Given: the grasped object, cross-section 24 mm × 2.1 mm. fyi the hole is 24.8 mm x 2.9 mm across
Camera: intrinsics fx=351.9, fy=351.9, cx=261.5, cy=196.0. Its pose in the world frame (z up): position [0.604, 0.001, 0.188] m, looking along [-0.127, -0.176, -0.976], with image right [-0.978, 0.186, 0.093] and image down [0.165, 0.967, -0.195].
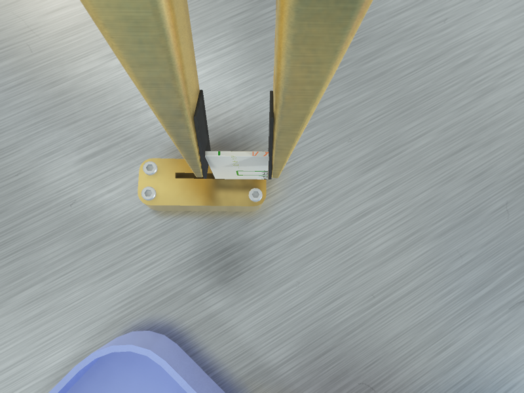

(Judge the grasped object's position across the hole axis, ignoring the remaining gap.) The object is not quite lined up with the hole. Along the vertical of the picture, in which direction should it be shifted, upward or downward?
Upward

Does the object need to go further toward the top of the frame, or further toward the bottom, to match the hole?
Further toward the top

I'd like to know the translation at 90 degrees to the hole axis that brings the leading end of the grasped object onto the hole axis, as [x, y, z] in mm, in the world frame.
[18.8, -7.1, 0.0]

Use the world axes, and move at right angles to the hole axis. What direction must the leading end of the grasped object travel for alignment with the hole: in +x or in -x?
+x

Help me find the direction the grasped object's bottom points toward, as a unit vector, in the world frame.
[-0.08, 0.04, -1.00]

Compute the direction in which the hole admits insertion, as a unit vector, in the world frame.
[0.00, 0.00, -1.00]

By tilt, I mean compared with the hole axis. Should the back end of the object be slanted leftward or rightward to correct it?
It should be slanted rightward.

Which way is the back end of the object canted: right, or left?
It's canted left.

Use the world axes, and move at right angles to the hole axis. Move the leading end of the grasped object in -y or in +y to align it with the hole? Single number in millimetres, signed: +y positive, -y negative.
-7.1

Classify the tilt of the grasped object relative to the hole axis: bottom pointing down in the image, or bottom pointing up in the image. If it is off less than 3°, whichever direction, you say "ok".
ok

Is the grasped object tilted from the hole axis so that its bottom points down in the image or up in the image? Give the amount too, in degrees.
down, 1°
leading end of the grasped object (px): x=241, y=177
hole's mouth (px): x=200, y=175
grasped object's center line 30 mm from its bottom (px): x=237, y=155
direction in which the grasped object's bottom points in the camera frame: [0.00, 0.22, 0.98]
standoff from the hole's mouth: 13.0 mm
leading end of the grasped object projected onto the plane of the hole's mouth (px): x=240, y=183
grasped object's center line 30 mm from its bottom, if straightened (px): x=244, y=157
